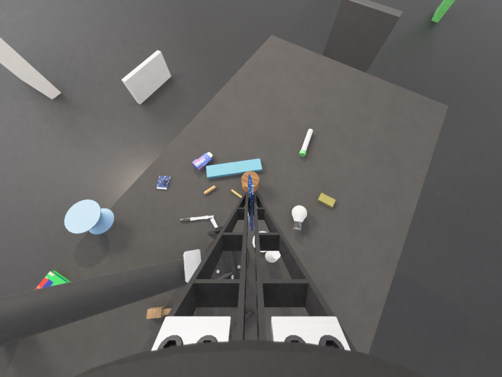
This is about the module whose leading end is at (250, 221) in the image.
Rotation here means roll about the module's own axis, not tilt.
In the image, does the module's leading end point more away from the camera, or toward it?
away

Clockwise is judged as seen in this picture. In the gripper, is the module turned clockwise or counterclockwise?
counterclockwise

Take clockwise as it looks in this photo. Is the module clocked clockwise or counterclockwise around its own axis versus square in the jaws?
counterclockwise

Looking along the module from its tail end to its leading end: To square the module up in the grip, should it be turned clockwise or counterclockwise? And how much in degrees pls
5 deg clockwise
